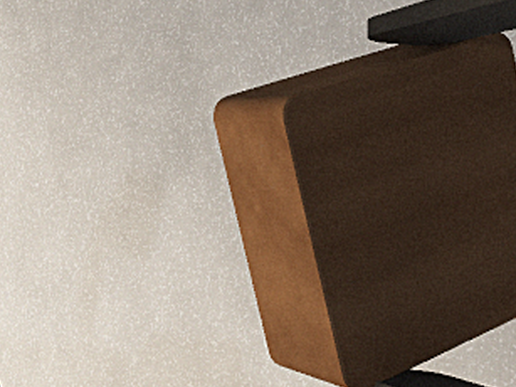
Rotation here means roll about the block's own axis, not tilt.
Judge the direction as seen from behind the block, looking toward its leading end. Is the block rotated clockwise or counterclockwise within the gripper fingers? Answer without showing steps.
counterclockwise
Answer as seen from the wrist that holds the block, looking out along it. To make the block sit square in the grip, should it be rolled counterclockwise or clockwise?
clockwise
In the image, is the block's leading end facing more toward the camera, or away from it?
away
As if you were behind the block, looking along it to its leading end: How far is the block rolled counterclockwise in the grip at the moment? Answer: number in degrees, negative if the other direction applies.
19
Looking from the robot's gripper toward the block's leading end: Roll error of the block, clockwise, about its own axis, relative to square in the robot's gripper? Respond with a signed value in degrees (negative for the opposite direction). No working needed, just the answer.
-19
